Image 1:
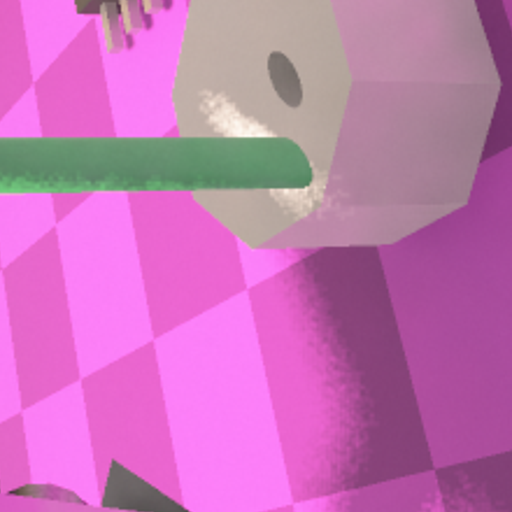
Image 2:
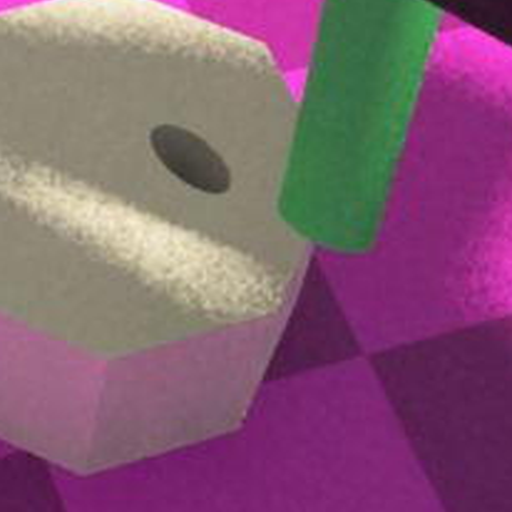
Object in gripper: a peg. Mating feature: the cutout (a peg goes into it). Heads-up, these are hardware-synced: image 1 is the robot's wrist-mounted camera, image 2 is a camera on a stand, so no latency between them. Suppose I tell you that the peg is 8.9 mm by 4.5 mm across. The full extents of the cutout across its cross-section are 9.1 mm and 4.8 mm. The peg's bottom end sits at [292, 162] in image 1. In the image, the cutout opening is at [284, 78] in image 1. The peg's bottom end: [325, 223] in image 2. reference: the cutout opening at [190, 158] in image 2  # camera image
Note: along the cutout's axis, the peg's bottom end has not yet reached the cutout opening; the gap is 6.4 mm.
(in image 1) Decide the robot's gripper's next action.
Tilt the peg's rear end 2° towards the camera, pivoting on its tip. Roll it 17° clockwise, as seen from its rear end. Shift the peg 9.8 mm up in the image and 10.9 mm away from the camera. Then push it straight in.
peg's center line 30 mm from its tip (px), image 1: [45, 164]
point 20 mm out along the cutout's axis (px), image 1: [141, 74]
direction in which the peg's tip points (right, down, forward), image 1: [0.93, 0.00, 0.37]
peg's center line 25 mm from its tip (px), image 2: [370, 50]
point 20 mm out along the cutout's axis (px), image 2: [222, 25]
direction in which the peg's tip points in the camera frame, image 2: [0.04, 0.59, 0.81]
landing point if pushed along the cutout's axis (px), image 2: [312, 262]
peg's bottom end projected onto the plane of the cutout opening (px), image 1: [338, 162]

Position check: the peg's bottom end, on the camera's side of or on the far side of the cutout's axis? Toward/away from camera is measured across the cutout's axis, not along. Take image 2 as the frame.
camera's side

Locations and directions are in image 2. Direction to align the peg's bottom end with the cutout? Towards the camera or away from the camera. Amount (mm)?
away, 7.2 mm
